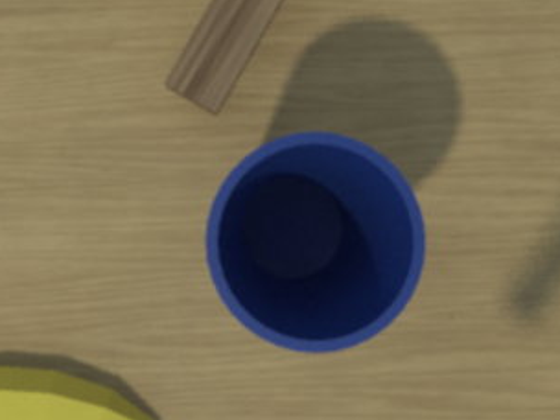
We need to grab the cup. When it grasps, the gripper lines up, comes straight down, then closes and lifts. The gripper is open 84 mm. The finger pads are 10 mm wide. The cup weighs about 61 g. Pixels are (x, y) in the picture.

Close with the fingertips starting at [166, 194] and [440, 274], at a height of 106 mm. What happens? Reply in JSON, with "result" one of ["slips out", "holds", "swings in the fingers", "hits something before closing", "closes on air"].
{"result": "holds"}
